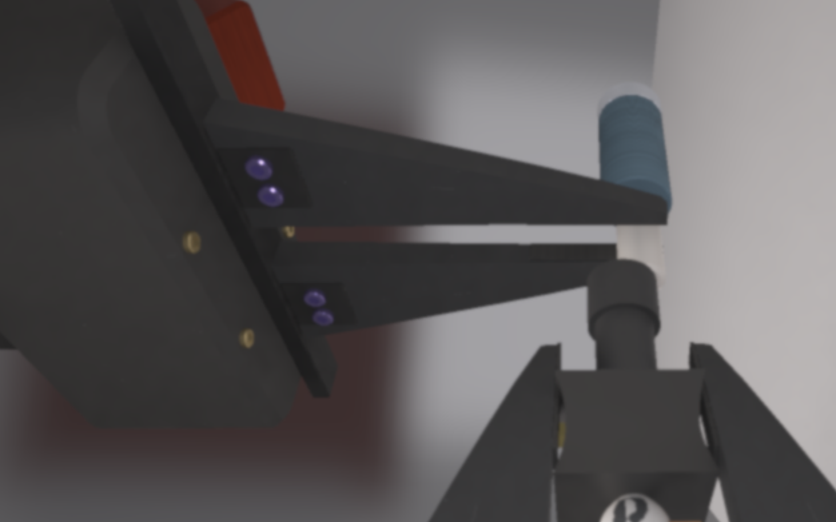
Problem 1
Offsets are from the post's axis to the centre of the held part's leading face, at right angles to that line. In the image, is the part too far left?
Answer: Yes
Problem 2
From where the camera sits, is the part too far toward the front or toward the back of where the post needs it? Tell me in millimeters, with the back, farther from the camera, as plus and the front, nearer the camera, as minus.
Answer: -1.9 mm
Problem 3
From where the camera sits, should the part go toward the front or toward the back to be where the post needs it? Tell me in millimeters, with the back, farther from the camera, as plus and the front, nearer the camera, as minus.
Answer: +1.9 mm
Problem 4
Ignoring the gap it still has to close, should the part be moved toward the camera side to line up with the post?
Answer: No
